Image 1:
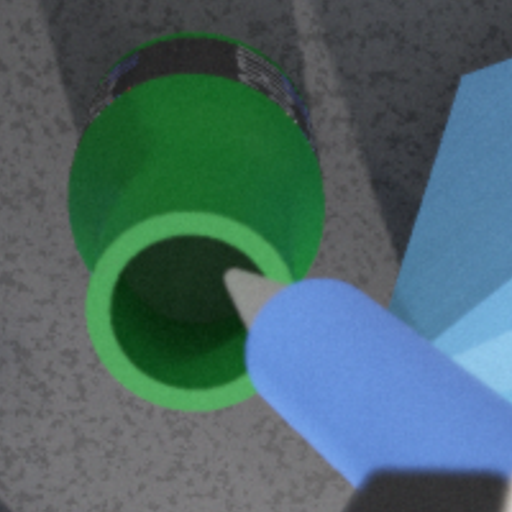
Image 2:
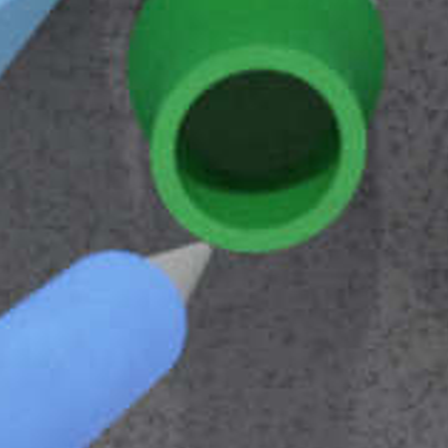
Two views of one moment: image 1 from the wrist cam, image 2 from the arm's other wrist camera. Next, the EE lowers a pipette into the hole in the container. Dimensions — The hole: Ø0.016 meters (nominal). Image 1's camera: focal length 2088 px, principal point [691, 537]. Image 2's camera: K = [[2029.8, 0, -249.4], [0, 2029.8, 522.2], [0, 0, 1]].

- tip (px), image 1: [233, 278]
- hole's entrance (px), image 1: [193, 313]
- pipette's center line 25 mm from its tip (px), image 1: [323, 354]
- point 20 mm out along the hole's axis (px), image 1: [190, 380]
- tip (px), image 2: [202, 251]
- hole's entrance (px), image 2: [257, 150]
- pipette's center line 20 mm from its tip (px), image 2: [130, 309]
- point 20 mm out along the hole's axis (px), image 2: [258, 203]
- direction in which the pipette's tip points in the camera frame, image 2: [0.49, -0.36, 0.80]
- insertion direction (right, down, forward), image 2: [0.22, -0.40, 0.89]
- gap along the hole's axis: 12.2 mm
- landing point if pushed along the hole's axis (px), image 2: [204, 217]
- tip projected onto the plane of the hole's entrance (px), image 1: [233, 242]
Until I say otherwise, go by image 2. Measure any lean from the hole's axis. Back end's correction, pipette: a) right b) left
a
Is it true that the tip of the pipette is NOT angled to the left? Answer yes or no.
yes
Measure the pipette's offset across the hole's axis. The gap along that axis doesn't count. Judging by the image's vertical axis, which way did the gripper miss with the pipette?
Down
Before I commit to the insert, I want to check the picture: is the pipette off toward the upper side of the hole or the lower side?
It's off toward the lower side in the picture.
